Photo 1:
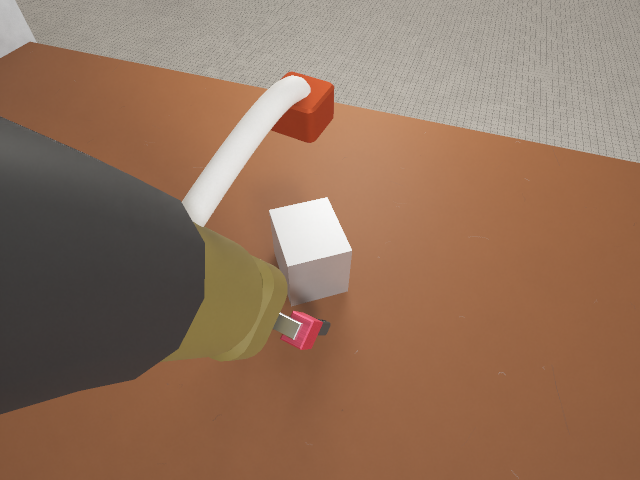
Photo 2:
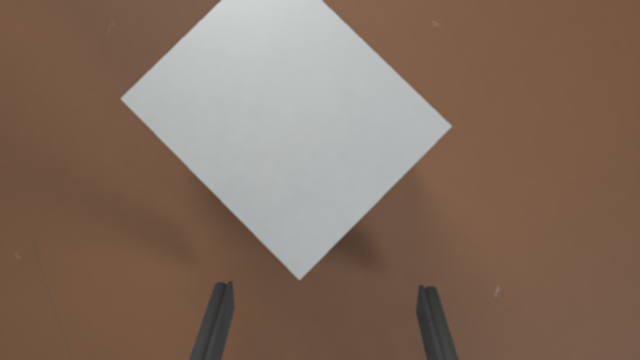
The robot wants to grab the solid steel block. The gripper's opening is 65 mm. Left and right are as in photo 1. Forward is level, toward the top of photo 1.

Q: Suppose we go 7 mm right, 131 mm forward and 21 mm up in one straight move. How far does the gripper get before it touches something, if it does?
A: About 37 mm
